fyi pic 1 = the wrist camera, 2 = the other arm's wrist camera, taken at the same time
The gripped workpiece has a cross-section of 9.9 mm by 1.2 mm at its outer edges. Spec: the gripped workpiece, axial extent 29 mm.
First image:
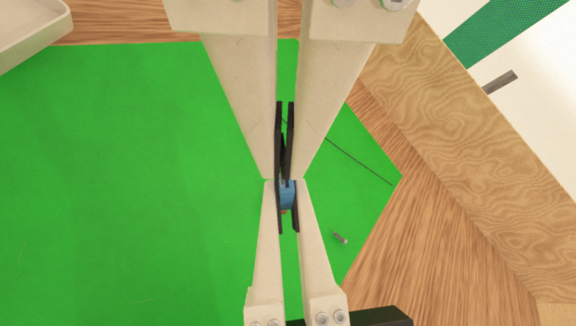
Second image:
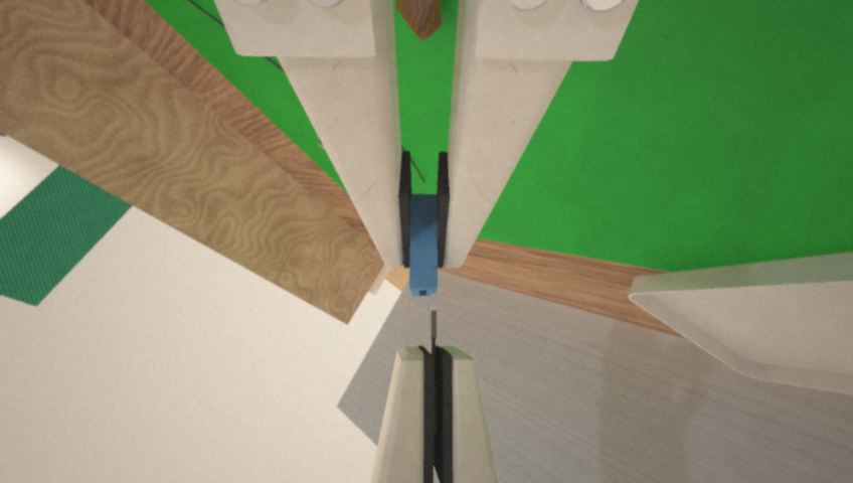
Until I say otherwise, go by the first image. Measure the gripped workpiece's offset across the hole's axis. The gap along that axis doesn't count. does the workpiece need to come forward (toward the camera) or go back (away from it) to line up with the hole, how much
back, 1.2 mm
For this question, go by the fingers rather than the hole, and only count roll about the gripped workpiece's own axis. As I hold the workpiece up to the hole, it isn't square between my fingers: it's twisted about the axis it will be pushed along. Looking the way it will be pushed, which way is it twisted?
Counterclockwise
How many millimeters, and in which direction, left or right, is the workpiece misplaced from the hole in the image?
2.4 mm, left
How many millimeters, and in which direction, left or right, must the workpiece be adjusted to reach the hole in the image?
2.4 mm, right
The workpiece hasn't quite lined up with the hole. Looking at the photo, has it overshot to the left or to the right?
It has overshot to the left.
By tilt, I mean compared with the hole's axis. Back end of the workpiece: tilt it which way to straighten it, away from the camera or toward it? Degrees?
Away from the camera, 3°
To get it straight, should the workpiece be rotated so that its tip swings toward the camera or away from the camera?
Toward the camera
